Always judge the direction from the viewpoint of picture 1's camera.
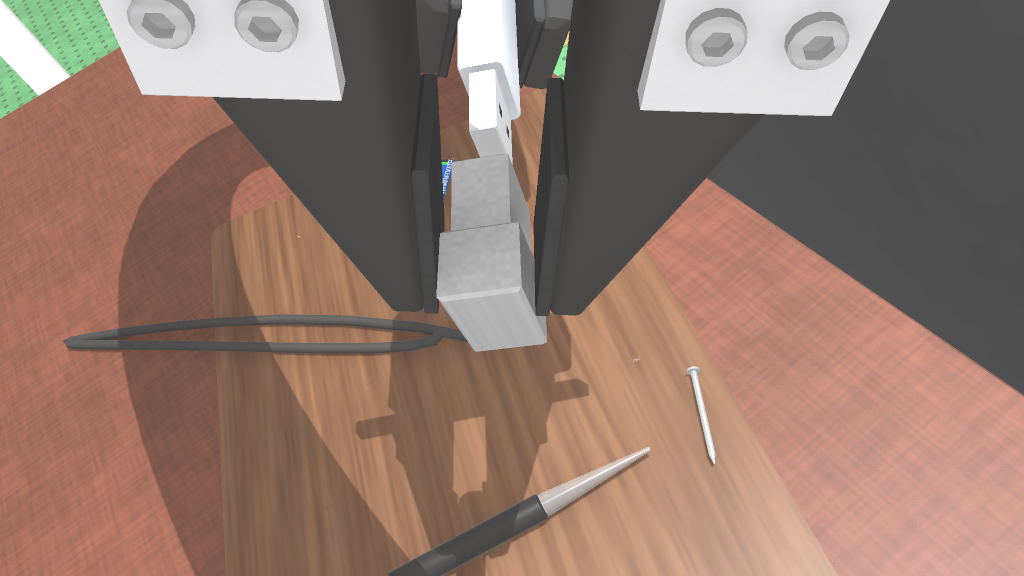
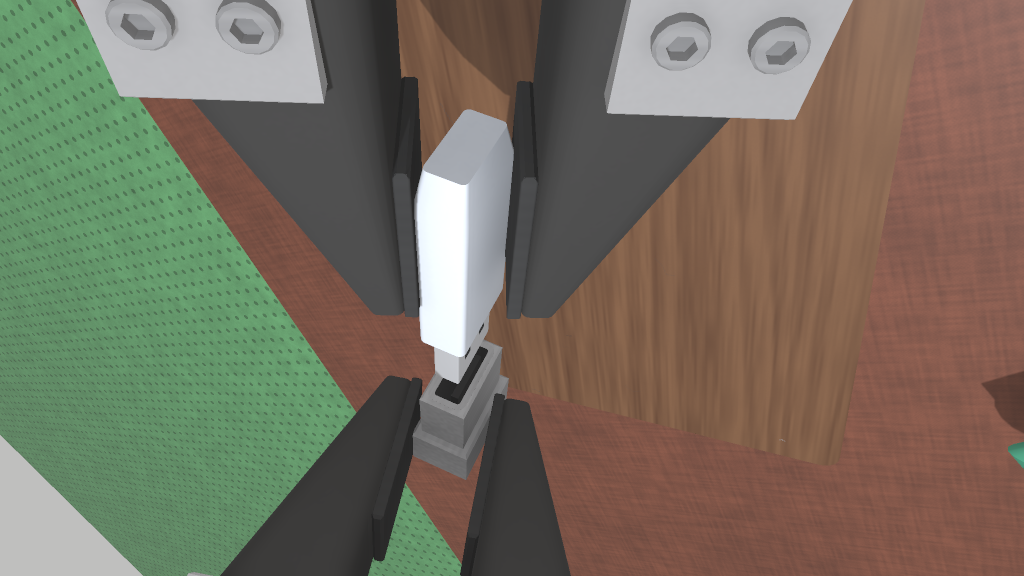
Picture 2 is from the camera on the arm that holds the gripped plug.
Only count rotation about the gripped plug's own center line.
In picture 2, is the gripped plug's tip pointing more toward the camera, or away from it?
away
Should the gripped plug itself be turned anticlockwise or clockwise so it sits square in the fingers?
clockwise
